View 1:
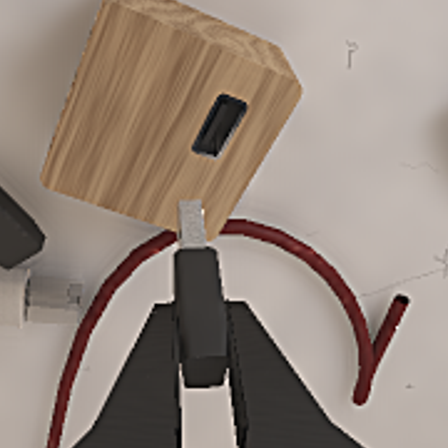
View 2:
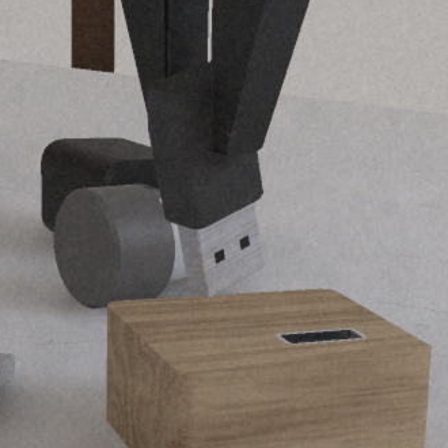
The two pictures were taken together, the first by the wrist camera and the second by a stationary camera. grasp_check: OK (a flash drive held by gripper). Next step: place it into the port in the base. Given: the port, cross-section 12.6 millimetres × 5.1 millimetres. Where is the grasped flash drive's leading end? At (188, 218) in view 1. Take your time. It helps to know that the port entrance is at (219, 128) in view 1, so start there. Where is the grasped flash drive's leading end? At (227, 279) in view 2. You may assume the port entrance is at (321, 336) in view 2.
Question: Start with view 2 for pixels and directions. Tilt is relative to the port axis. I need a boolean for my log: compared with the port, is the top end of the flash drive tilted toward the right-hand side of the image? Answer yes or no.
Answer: no
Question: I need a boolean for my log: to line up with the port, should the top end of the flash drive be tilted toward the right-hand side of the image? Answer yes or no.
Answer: yes
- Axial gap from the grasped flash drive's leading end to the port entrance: 0.0104 m
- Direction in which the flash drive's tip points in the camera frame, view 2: [0.07, 0.88, 0.46]
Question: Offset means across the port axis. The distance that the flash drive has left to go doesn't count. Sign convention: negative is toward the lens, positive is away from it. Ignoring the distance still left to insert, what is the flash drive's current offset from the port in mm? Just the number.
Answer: -6.2
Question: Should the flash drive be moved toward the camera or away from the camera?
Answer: away from the camera
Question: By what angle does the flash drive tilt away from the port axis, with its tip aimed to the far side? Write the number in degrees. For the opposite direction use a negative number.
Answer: 13.7
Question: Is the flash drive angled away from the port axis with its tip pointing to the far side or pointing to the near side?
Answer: Far side
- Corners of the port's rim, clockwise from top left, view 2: (279, 335), (350, 329), (363, 338), (291, 343)
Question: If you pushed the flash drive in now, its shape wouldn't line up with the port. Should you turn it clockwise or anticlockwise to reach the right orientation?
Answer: Turn it clockwise.
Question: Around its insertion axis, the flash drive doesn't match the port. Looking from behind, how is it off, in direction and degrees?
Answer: Counter-clockwise by 24.2°
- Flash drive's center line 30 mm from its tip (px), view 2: (196, 94)
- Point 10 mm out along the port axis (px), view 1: (224, 151)
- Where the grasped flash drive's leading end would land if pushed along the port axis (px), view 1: (186, 190)
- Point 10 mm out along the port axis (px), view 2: (324, 276)
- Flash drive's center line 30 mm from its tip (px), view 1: (203, 358)
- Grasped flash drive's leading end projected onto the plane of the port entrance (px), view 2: (225, 344)
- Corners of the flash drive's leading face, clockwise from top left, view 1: (177, 199), (200, 198), (198, 235), (177, 236)
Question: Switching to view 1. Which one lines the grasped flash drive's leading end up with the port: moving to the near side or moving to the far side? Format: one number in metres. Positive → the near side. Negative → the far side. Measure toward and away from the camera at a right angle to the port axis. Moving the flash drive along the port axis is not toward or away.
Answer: 0.0139
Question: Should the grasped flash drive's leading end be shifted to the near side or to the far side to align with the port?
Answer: Near side
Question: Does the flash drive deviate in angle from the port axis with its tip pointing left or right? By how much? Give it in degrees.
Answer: Left, 0.2 degrees
